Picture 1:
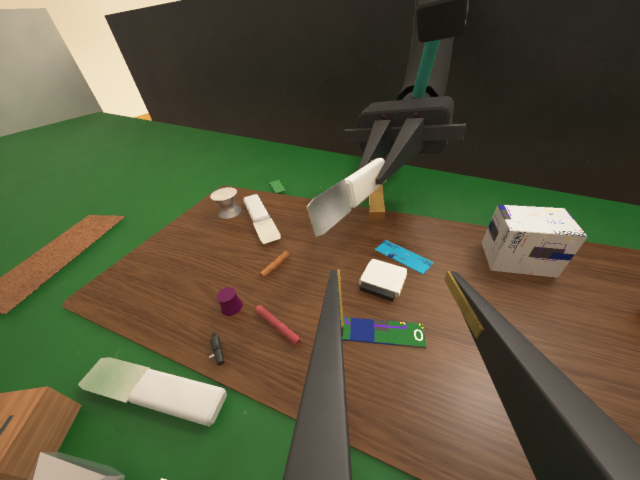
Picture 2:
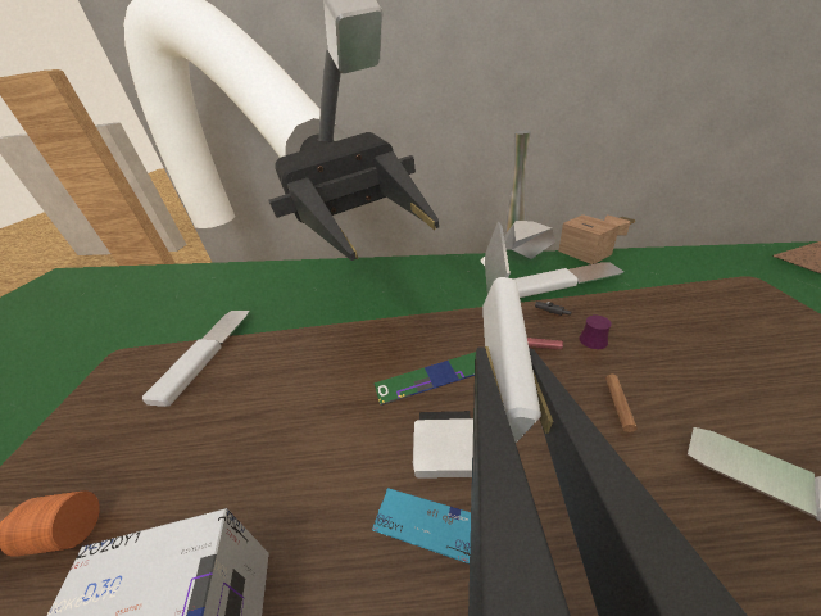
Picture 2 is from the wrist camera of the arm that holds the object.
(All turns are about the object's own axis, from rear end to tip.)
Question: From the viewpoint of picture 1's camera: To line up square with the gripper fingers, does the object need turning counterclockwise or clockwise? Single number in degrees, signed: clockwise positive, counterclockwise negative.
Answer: 9
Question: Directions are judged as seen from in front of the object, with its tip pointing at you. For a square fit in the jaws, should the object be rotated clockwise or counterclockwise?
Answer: Clockwise
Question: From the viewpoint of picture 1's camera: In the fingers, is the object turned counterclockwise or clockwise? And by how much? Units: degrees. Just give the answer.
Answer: Counterclockwise, 9 degrees
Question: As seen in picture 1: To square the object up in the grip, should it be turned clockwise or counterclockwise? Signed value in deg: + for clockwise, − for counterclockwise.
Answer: 9
